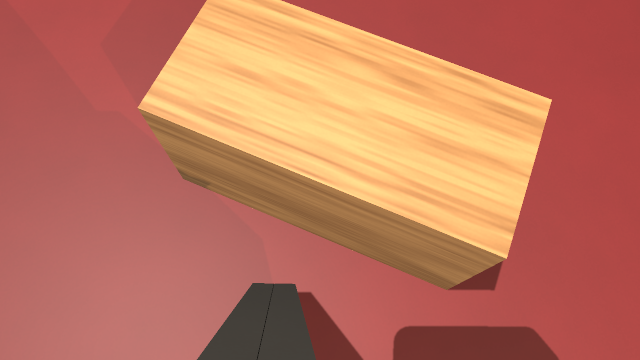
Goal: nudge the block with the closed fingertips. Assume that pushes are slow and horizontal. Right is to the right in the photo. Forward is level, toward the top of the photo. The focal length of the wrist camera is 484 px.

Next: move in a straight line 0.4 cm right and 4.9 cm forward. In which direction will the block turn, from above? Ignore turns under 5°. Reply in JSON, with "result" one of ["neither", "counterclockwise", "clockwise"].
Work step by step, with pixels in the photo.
The push goes from (274, 303) to (289, 168).
In the photo, it goes mostly up.
The center of mass is at (341, 144). Projected to the push's height, it's at (338, 162).
The push's line passes left of the center of mass.
Pushing up, left of the center of mass, turns it clockwise.
Answer: {"result": "clockwise"}

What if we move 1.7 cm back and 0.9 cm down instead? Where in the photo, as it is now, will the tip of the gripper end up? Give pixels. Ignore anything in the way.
(274, 358)
